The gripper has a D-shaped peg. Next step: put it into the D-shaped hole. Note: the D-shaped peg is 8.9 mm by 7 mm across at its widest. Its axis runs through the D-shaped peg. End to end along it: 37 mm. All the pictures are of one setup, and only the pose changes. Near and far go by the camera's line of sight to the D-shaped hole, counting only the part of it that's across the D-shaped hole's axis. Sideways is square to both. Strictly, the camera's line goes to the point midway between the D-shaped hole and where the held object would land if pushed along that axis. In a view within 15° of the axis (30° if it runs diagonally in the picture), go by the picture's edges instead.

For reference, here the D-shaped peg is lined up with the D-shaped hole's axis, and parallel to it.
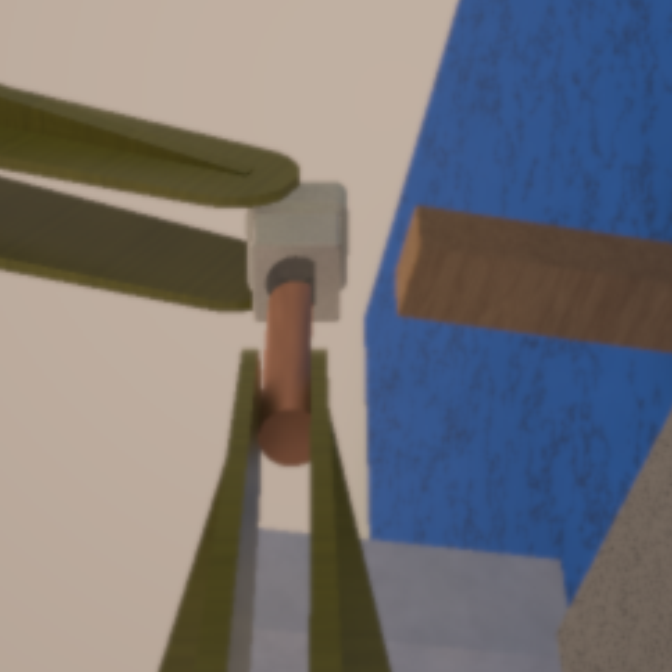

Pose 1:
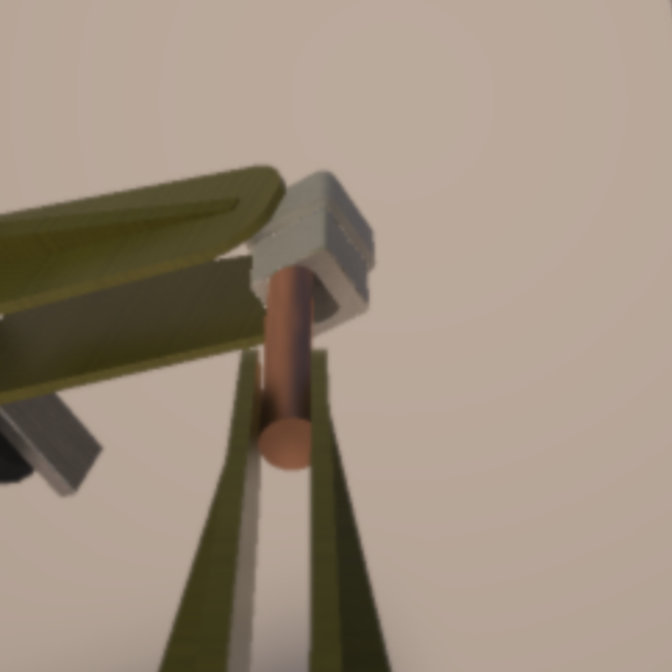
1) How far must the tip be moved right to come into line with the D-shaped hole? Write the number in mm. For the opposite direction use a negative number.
2.4
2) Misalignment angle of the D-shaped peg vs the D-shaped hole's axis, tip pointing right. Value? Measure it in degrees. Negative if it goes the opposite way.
0.0
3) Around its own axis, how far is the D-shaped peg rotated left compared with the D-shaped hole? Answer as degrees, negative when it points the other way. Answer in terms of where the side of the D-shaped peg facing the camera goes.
-31.3
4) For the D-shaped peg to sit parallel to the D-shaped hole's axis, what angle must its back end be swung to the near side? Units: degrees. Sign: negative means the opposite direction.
0.0

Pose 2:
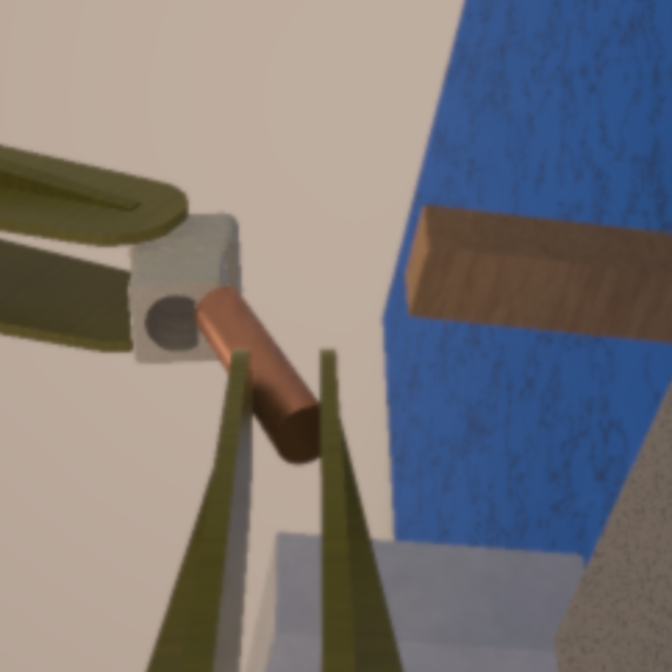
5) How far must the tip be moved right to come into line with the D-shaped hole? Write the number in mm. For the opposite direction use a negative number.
-6.7
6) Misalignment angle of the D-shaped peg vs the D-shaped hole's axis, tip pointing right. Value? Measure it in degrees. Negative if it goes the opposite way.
-21.3
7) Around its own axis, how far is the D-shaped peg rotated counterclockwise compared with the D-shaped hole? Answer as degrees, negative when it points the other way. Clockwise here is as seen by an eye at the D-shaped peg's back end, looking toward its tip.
0.4

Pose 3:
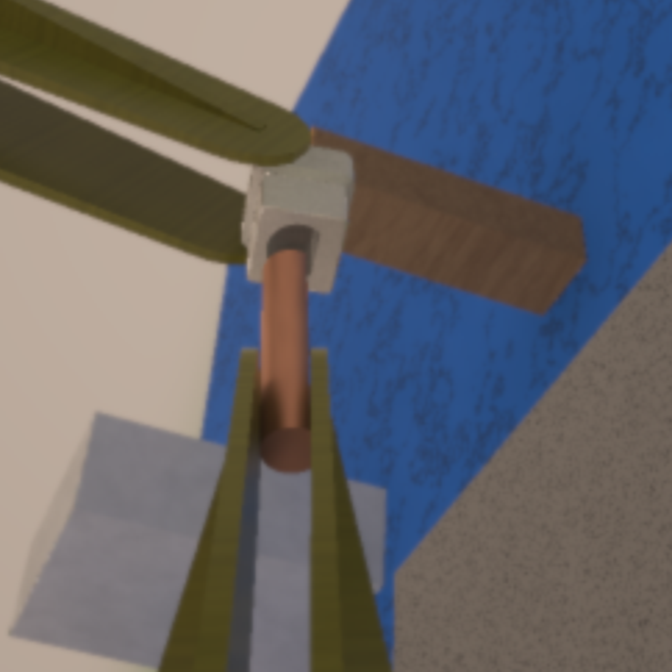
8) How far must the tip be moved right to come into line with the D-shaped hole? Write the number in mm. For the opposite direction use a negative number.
0.9
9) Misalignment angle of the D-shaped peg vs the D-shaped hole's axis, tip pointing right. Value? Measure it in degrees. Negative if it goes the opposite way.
-1.1
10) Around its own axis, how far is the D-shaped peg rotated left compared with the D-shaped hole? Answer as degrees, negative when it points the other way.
13.0
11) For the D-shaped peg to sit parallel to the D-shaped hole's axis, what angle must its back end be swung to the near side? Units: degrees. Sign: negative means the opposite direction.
9.5

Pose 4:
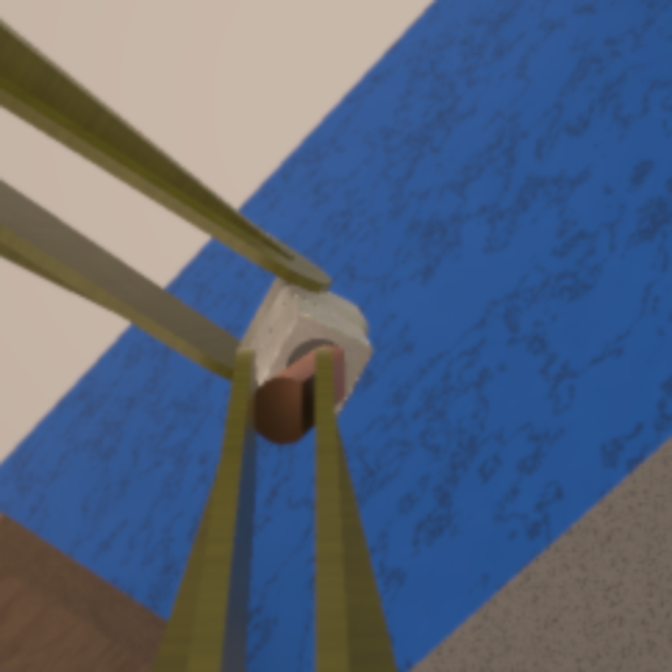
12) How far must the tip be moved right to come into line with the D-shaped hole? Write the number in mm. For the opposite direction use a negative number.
-1.5
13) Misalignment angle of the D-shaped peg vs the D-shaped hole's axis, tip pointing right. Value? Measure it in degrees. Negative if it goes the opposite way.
12.2
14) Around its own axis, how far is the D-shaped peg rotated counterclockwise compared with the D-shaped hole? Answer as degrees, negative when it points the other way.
30.1
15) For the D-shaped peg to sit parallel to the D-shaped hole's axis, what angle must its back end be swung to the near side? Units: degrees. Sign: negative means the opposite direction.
-16.7

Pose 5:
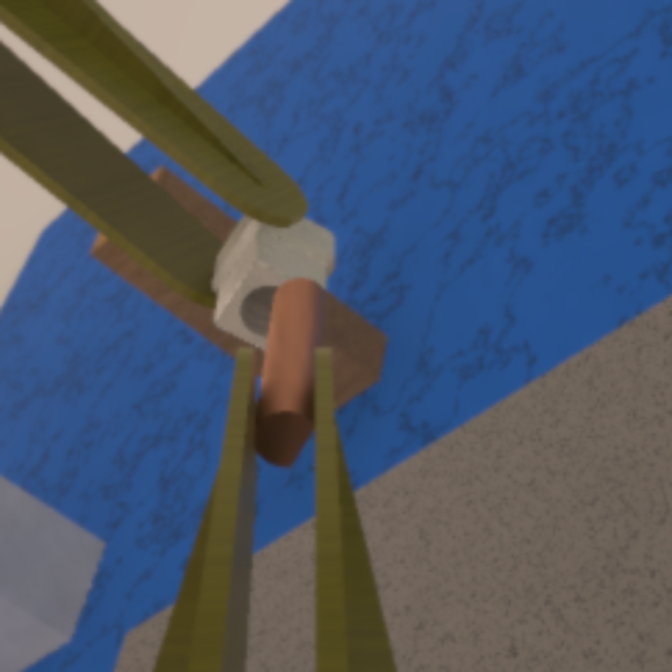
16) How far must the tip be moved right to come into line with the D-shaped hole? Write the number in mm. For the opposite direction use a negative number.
-5.0
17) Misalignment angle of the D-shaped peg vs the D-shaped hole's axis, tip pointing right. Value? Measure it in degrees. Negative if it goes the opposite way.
1.7
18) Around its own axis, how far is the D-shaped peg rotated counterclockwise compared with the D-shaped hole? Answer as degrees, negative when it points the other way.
3.4
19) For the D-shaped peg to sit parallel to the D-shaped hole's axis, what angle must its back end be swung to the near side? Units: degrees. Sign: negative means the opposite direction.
0.2
